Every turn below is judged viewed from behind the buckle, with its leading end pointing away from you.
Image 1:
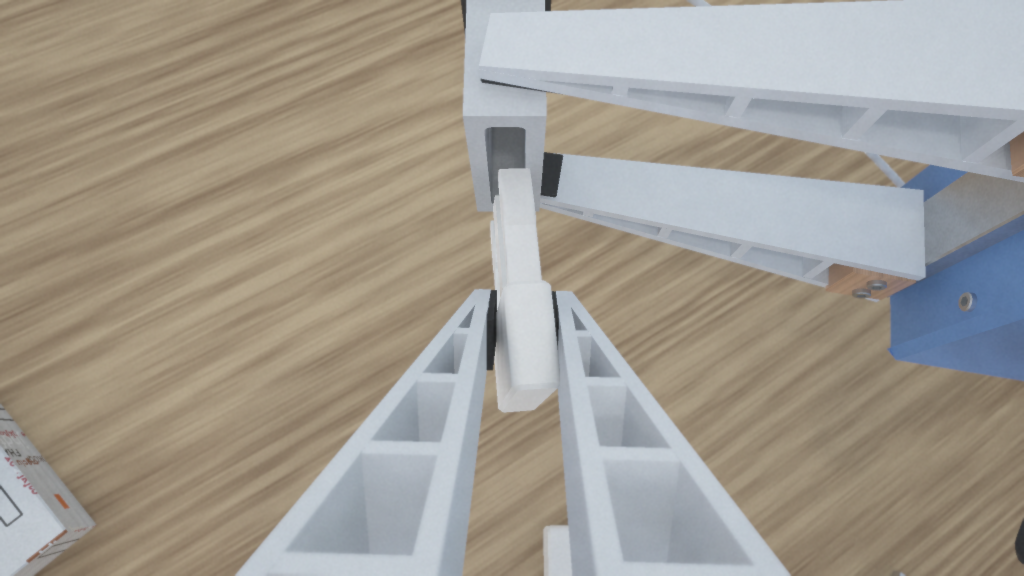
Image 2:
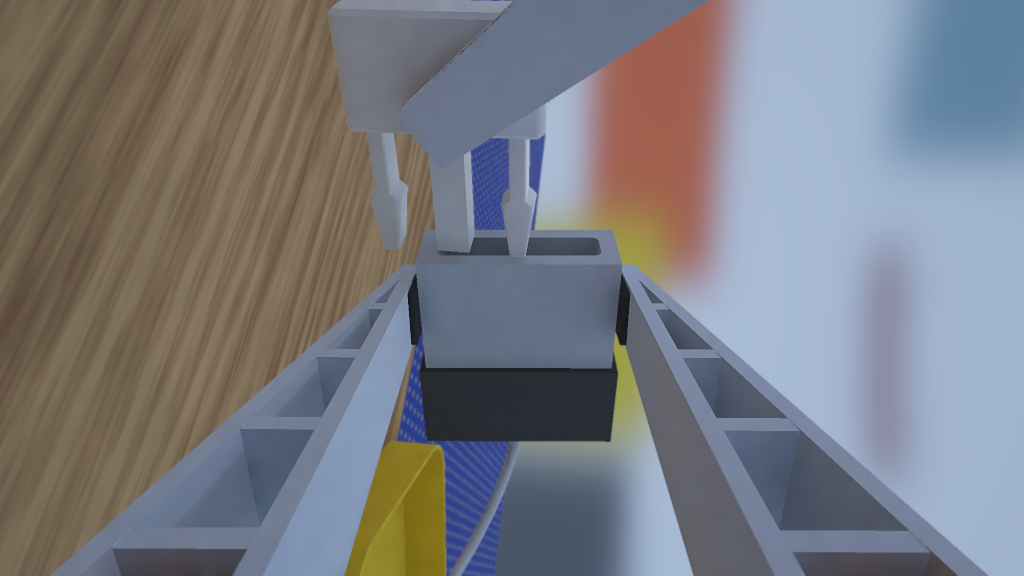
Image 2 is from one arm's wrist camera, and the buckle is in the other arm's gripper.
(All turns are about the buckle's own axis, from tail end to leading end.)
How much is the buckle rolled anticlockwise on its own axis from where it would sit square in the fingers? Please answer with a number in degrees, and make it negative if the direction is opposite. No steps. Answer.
-6
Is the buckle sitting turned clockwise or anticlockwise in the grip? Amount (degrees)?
6° clockwise
